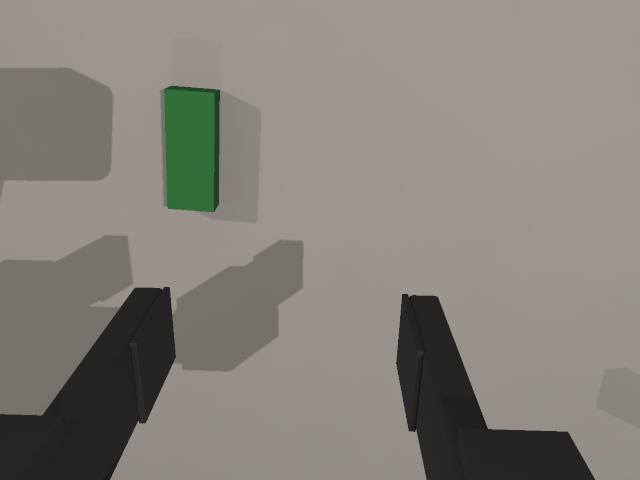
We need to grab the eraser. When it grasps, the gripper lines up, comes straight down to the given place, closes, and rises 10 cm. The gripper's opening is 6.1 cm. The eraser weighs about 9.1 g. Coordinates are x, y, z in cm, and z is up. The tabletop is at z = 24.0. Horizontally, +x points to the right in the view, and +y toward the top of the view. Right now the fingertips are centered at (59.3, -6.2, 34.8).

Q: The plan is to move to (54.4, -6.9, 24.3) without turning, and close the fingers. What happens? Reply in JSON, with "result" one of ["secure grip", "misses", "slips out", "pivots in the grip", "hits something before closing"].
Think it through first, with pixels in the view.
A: Open fingertips: (128, 217) and (263, 221)
Their height above the table: 0.3 cm
Way in: clear.
The fingers overlap it by 0.8 cm from their tips.
Width at the pads: 1.9 cm
Once gripped, the pads press on it head-on.
Weight: about 9.1 g
Center of mass: (193, 150), 2.4 cm horizontally from the middle of where it's gripped
The pads can hold that.
Answer: {"result": "secure grip"}

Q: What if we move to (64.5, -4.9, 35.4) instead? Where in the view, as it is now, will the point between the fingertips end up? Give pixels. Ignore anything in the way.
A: (490, 295)

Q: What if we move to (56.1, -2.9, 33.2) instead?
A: (170, 191)

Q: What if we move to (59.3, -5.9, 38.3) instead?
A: (273, 400)

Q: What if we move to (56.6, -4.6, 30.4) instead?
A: (213, 215)

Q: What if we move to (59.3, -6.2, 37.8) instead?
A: (275, 394)

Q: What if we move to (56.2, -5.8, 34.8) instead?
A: (171, 311)

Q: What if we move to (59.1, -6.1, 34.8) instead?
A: (279, 321)

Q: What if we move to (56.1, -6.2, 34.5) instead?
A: (172, 318)
